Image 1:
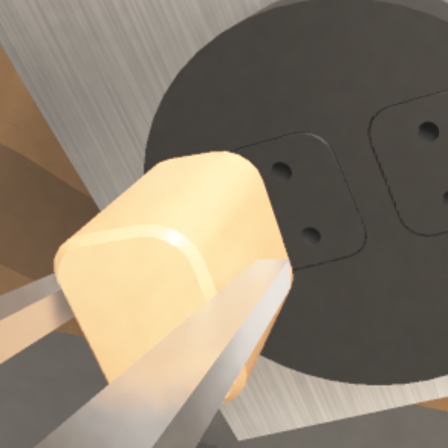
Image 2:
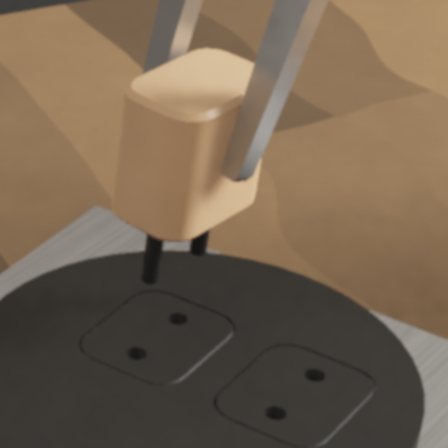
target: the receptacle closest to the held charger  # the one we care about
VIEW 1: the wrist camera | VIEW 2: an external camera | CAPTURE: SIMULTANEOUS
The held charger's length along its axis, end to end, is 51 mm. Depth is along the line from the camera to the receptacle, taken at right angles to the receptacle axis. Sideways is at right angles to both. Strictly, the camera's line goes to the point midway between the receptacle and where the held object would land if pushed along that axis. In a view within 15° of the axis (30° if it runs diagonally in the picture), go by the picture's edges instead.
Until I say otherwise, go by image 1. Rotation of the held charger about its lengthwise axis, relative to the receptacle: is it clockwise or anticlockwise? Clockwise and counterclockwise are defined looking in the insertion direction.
clockwise
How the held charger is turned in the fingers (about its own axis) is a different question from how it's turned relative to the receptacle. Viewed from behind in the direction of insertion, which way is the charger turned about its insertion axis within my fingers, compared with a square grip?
Anticlockwise
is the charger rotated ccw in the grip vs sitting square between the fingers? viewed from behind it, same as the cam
yes
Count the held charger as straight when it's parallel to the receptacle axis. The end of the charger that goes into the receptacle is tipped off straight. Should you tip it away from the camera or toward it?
toward
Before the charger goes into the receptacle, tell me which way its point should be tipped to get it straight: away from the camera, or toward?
Toward
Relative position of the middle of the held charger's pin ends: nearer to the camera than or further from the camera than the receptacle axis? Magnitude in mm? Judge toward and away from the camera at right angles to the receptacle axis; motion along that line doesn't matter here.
3.9 mm nearer
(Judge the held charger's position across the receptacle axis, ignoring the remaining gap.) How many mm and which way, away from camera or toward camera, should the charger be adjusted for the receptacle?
3.9 mm away from the camera.
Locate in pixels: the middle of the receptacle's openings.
[296, 204]
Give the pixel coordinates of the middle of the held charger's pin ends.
[249, 196]
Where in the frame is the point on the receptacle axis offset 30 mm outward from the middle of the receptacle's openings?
[258, 268]
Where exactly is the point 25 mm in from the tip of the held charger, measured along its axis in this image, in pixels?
[210, 249]
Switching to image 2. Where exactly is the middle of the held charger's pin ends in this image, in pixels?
[173, 266]
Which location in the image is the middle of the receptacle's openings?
[157, 335]
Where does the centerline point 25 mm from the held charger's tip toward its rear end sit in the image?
[186, 178]
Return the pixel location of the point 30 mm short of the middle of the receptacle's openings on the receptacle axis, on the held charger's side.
[167, 232]
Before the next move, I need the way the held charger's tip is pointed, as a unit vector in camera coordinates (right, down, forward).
[-0.03, 0.79, 0.62]
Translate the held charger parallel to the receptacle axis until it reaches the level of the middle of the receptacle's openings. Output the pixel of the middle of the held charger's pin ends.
[169, 312]
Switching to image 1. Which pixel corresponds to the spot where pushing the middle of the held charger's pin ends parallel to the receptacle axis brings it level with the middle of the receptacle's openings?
[268, 171]
